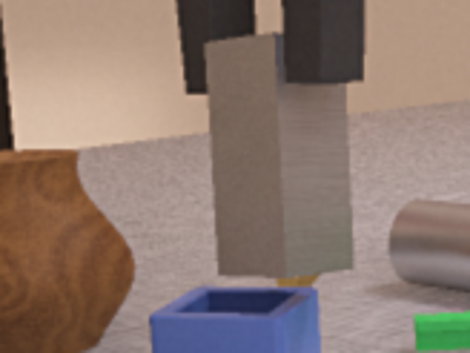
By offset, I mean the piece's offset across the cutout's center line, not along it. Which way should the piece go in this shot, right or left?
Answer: It should go left.
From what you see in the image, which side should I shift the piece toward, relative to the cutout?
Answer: The left
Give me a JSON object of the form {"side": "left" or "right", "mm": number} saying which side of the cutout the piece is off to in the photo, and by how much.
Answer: {"side": "right", "mm": 9.8}
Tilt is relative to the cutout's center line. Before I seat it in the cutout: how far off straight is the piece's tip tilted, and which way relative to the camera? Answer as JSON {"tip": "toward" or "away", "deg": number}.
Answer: {"tip": "toward", "deg": 7}
